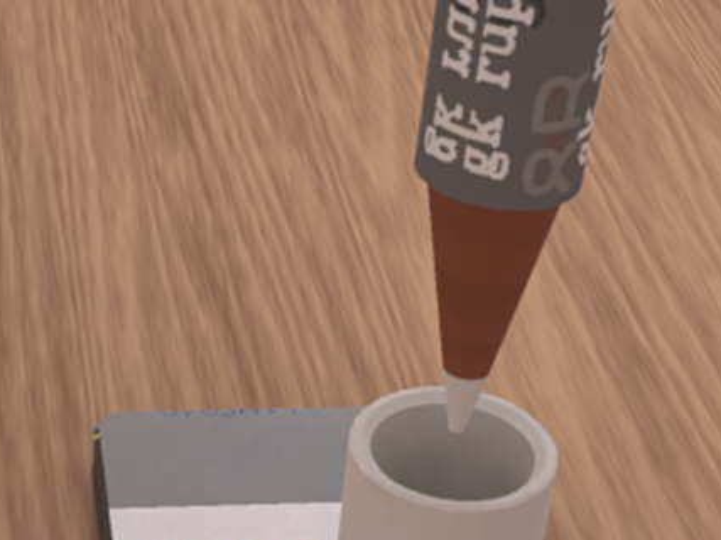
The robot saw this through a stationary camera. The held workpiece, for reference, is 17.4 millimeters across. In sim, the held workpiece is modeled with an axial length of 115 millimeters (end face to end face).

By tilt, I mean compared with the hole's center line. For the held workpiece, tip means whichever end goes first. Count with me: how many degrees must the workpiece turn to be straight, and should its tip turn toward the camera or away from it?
4 degrees, away from the camera.
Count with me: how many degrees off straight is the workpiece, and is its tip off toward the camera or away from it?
4 degrees, toward the camera.
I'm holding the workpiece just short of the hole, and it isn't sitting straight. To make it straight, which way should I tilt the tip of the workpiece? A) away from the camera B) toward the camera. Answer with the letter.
A
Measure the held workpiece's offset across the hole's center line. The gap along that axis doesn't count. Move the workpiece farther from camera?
Yes
